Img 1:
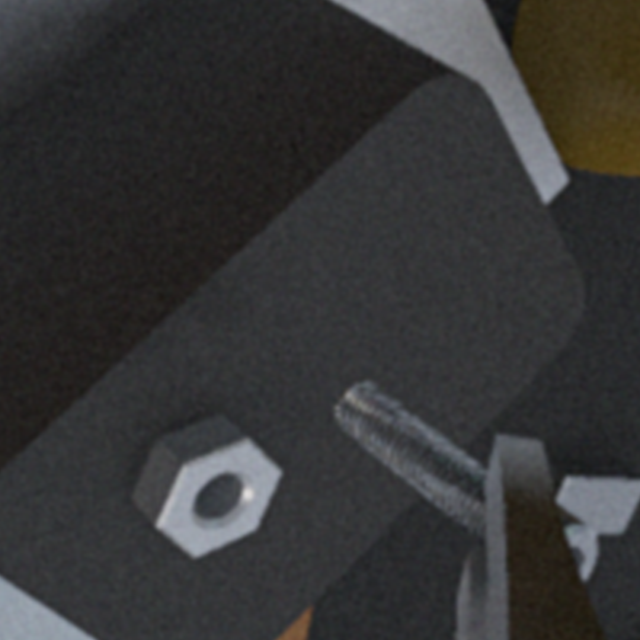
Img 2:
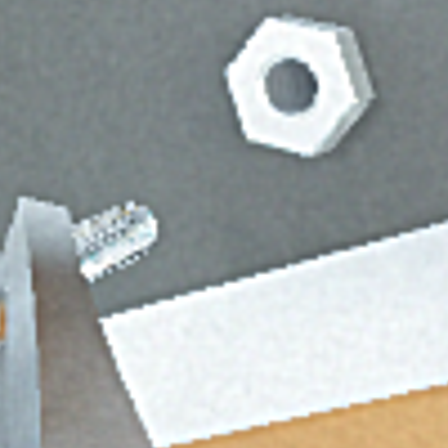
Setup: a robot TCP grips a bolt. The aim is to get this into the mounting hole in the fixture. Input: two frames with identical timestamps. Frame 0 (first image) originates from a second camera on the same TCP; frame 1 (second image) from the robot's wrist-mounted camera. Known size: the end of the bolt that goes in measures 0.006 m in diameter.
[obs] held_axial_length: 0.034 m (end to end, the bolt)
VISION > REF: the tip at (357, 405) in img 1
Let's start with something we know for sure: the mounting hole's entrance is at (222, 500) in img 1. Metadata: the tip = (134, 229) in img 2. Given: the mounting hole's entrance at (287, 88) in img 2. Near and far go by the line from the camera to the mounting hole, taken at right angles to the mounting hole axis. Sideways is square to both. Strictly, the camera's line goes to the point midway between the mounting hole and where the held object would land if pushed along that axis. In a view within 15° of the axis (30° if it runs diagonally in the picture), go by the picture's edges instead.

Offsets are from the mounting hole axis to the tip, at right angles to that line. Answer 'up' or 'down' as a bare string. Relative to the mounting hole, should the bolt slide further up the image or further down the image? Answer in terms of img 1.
down

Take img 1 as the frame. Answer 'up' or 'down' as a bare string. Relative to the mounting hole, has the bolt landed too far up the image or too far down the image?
up
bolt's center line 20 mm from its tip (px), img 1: (472, 495)
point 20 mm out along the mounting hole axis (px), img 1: (322, 594)
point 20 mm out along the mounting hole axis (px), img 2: (209, 108)
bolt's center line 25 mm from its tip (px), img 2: (8, 286)
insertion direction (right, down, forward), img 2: [0.45, -0.15, 0.88]
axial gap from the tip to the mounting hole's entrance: 12.6 mm
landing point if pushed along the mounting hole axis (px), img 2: (186, 209)
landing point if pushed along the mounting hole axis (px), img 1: (292, 351)
